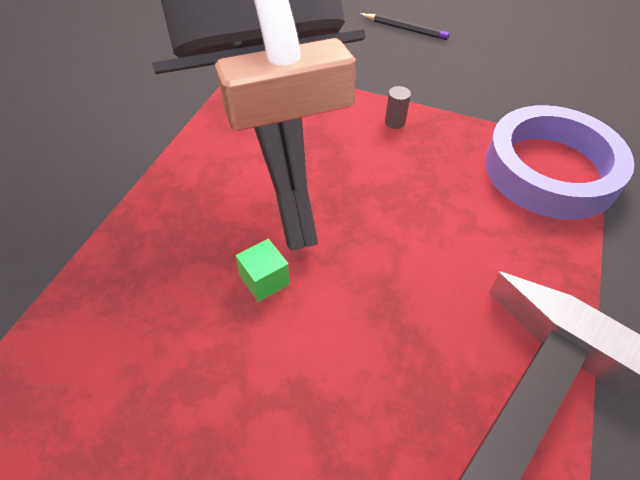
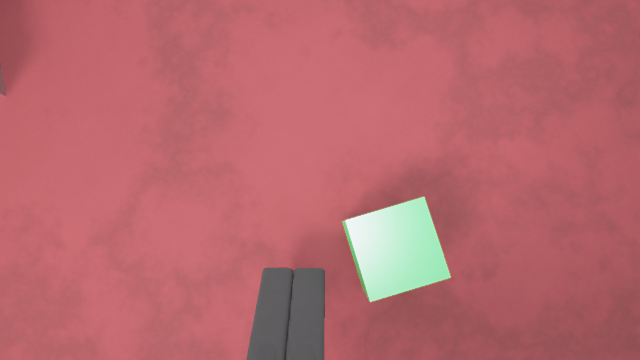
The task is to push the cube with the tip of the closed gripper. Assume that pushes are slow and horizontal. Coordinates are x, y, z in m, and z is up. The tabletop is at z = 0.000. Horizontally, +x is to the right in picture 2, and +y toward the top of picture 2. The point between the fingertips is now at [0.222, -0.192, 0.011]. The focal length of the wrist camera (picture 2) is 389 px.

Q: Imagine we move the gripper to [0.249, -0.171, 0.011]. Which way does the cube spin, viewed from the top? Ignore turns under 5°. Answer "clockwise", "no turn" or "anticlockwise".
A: clockwise

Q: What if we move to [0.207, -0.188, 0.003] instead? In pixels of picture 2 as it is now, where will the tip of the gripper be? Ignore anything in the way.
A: [253, 268]

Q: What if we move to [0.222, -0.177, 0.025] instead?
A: [291, 237]

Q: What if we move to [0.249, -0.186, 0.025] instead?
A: [387, 270]

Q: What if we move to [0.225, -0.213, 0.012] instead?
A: [305, 356]
